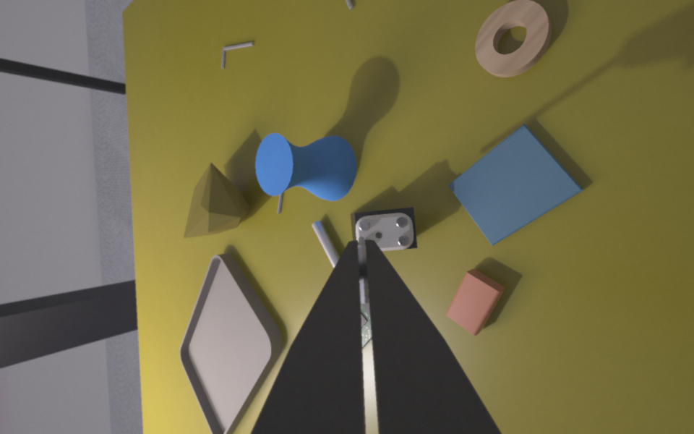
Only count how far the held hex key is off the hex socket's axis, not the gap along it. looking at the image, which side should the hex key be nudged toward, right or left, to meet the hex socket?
right
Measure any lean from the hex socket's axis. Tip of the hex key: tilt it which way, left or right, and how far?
6.3° to the right
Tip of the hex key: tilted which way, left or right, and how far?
6.3° to the left
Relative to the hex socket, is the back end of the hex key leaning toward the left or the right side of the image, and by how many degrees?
Toward the right side, 6.3 degrees
